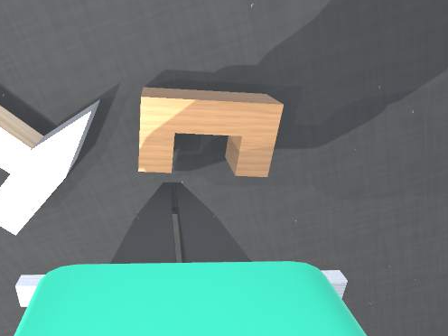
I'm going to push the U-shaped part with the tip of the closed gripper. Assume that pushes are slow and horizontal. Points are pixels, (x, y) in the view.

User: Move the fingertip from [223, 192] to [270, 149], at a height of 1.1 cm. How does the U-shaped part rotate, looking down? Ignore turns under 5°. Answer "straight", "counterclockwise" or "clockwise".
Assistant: counterclockwise
